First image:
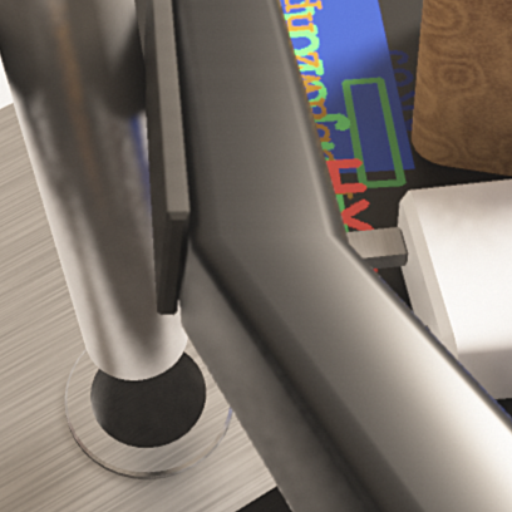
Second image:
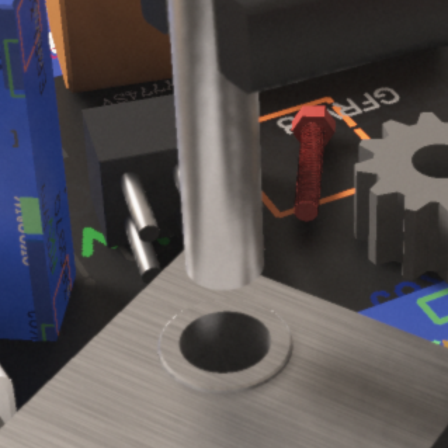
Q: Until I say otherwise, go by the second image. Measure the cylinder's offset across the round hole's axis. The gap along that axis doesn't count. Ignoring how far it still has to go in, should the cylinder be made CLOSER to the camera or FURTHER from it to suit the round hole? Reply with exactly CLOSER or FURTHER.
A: CLOSER
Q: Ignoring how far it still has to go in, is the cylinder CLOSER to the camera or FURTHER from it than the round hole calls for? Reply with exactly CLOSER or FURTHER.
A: FURTHER
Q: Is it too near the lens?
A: No
